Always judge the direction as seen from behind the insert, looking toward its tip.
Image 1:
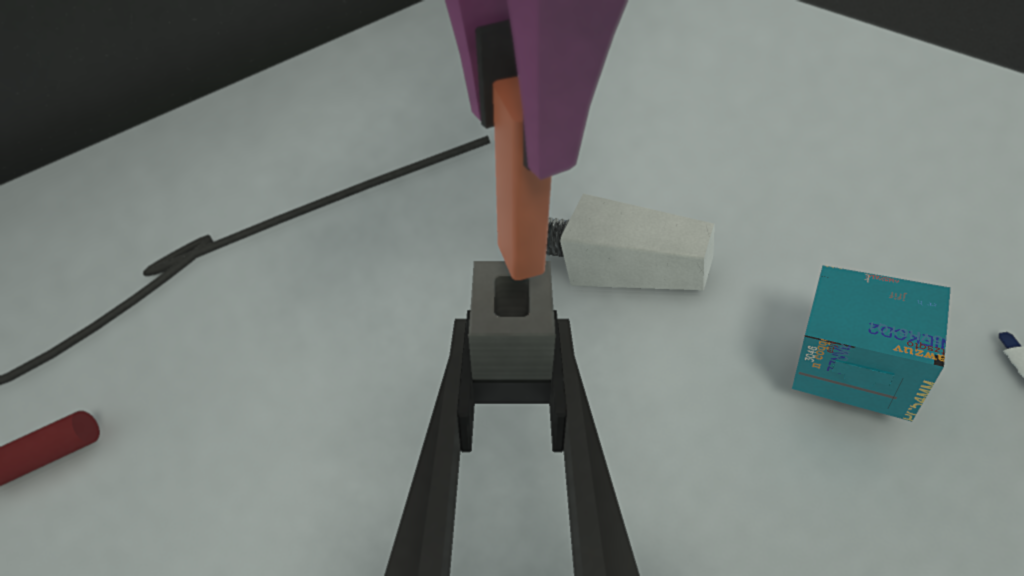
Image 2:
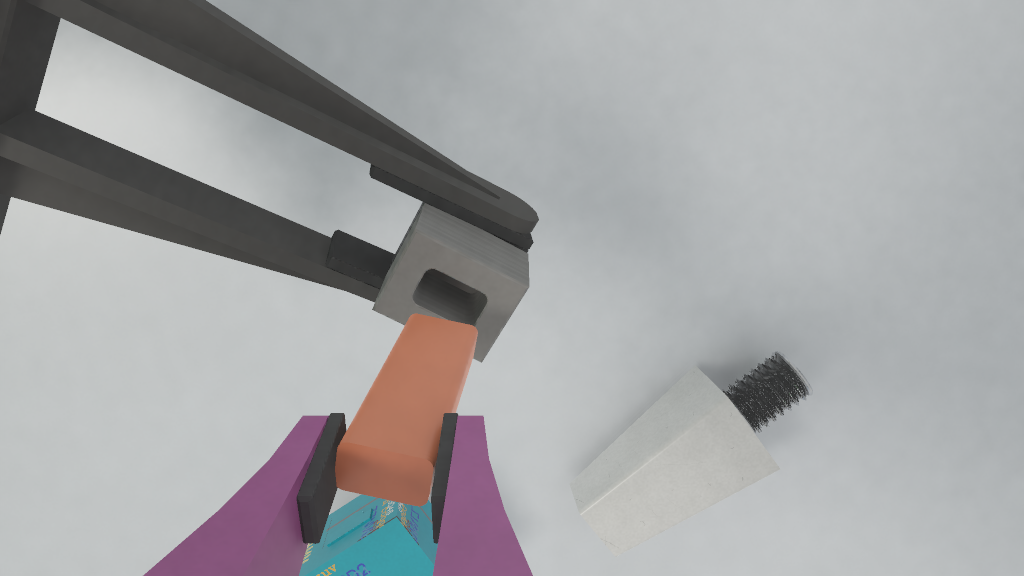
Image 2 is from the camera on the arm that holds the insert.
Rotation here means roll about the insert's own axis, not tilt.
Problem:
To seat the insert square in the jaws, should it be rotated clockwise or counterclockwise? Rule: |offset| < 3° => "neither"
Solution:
Counterclockwise
